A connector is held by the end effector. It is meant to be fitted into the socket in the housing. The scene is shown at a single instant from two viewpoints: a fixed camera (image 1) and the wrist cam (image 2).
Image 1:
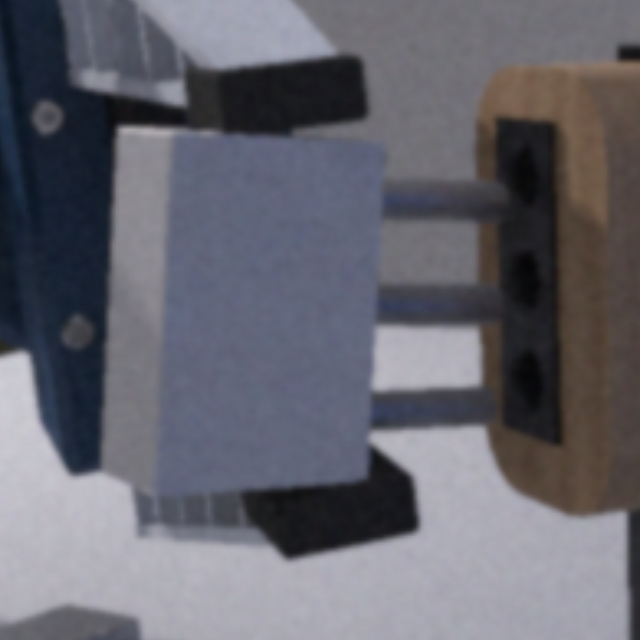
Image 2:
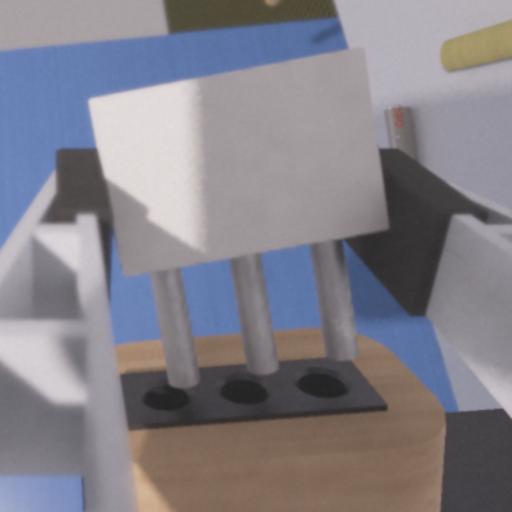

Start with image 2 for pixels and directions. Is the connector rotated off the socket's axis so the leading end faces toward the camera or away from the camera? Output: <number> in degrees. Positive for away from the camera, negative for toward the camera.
-7
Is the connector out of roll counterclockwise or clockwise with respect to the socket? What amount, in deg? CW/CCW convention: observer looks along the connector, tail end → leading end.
0°
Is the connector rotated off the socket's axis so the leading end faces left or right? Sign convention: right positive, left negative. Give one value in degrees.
8
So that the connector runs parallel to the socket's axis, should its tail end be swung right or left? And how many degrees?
right, 8°
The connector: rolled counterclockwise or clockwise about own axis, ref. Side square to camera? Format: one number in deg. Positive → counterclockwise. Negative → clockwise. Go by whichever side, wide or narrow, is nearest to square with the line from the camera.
13
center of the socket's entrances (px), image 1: [524, 279]
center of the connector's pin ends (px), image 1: [491, 304]
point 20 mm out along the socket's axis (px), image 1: [366, 293]
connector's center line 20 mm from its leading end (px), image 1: [342, 305]
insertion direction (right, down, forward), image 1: [0.87, -0.07, 0.50]
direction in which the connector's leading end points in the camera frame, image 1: [0.78, 0.02, 0.62]
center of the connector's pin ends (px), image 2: [263, 367]
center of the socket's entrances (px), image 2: [243, 388]
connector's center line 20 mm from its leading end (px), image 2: [242, 240]
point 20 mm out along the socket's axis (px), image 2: [241, 268]
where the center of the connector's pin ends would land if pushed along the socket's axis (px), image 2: [263, 390]
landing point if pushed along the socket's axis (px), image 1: [521, 301]
